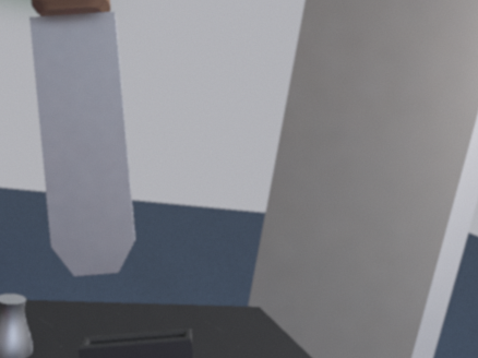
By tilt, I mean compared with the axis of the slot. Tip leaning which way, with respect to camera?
Toward the camera.
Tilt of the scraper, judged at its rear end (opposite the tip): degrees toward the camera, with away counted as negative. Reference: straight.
-10.3°
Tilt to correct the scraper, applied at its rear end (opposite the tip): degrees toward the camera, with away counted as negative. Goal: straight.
10.3°
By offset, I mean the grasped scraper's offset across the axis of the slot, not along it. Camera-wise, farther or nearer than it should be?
Farther
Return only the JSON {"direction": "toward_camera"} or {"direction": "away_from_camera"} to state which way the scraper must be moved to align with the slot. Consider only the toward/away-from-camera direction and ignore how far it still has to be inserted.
{"direction": "toward_camera"}
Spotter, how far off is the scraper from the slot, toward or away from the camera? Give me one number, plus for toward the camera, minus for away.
-13.8 mm
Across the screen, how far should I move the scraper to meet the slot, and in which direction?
8.0 mm to the right
